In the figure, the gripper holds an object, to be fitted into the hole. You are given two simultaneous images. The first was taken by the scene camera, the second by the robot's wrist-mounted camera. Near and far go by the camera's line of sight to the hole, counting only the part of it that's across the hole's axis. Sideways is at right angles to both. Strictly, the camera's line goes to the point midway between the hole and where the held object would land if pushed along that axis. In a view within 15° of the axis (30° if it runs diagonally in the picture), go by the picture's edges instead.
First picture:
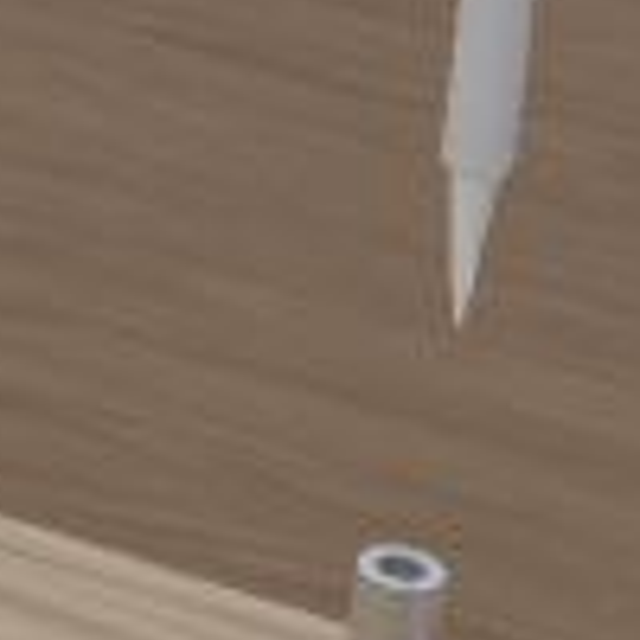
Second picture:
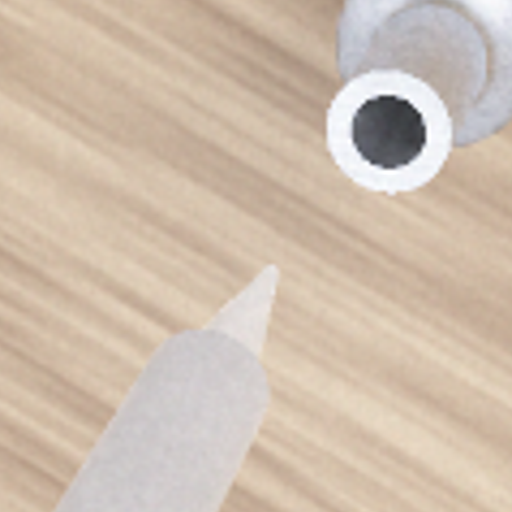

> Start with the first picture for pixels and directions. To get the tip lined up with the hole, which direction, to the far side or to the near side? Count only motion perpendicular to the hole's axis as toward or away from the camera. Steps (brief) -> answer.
The first picture: tip at [457, 321], hole at [401, 567]
The second picture: tip at [271, 272], hole at [388, 132]
Let g be the gap along the axis, d the offset away from the first picture's camera, and s the offset to the right in the first picture
s ≈ 2.9 mm
In the first picture it looks 35.8 mm out along the axis: 0.89 g + 0.46 d = 35.8
In the second picture it looks 15.4 mm out along the axis: 0.35 g + 0.9 d + 0.24 s = 15.4
Solving: g = 39.8 mm, d = 0.9 mm
Answer: Near side
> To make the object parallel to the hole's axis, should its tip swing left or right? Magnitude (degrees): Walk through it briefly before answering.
Tip at [457, 321]
30 mm back along its center line: [481, 128]
If it were straight, that would be at [485, 128]
The difference has a component of 4.7 px left
At about 7.13 px/mm, that's 4.7 / 7.13 = 0.7 mm
Its rear end leans asin(0.7 / 30) = 1° that way, so its tip points right
Answer: 1° left
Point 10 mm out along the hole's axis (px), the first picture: [410, 506]
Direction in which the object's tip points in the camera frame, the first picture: [-0.07, 0.96, 0.28]
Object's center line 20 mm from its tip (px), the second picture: [220, 363]
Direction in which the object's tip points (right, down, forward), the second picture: [0.26, -0.43, 0.86]
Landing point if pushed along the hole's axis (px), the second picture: [359, 130]
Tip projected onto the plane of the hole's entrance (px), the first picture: [421, 569]
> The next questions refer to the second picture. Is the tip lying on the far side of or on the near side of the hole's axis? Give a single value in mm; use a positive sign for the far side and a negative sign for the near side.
1.5
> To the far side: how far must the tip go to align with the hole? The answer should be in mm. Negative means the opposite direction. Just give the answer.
-1.5
